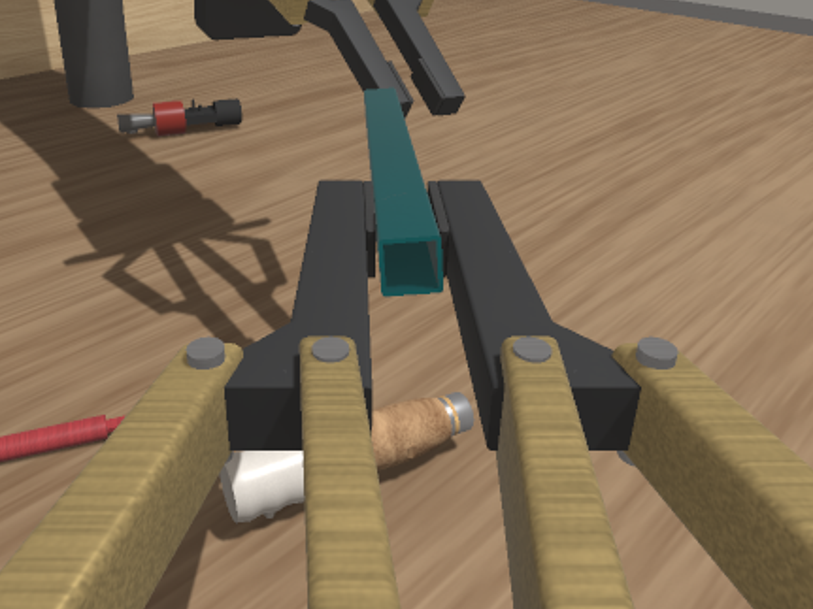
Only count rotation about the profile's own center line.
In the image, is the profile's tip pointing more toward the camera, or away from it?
away
